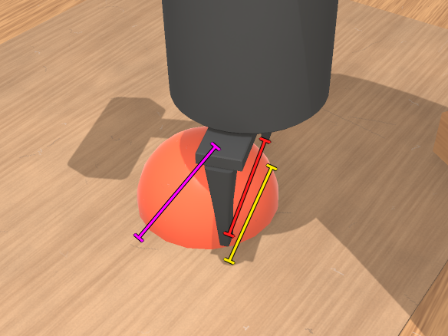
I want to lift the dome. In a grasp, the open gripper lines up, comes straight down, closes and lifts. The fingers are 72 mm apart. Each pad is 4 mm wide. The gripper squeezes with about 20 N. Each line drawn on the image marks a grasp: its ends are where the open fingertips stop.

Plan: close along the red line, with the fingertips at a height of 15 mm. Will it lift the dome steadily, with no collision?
No
